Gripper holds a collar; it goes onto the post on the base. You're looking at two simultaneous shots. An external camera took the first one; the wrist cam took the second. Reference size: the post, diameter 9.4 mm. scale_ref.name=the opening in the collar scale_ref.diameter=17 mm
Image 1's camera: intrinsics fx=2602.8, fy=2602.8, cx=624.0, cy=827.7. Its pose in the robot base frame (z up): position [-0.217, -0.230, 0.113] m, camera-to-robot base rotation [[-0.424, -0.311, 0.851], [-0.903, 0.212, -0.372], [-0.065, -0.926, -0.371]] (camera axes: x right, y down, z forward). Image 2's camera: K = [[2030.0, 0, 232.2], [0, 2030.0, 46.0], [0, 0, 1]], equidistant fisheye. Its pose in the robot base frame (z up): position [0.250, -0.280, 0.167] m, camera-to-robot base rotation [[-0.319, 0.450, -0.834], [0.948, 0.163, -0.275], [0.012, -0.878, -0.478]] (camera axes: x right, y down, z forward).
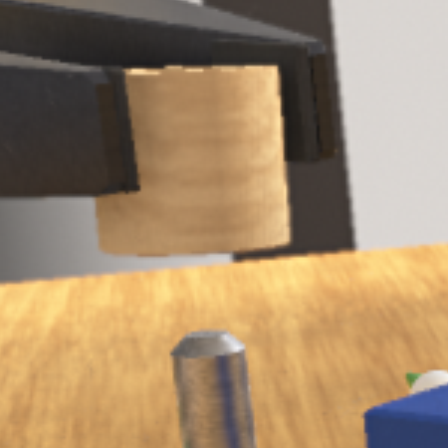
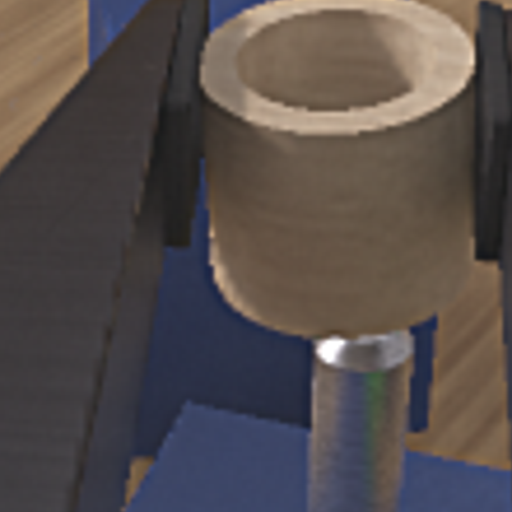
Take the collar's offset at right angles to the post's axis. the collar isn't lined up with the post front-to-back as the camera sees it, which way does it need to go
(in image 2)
back, away from the camera

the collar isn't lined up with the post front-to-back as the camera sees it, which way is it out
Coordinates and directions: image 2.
forward, toward the camera

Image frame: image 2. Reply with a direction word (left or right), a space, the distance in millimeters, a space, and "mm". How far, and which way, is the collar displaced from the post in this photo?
left 2.3 mm

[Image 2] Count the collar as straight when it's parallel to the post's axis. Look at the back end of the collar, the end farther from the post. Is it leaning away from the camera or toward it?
Toward it

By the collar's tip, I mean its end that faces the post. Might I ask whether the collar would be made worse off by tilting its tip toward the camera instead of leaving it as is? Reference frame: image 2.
No
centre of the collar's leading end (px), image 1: (195, 246)
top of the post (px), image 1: (205, 333)
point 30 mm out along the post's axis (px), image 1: (174, 84)
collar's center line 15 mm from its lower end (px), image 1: (185, 122)
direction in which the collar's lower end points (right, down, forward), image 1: [0.03, 0.95, 0.31]
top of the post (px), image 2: (364, 324)
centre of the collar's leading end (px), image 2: (343, 261)
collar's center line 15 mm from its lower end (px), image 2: (338, 120)
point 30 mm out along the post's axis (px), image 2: (380, 45)
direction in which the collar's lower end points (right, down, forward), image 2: [0.06, 0.86, 0.50]
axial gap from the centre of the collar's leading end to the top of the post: 10.0 mm
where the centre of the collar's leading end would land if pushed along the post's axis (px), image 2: (339, 349)
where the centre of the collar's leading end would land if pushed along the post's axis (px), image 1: (205, 327)

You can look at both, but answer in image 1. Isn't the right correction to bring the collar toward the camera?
Yes
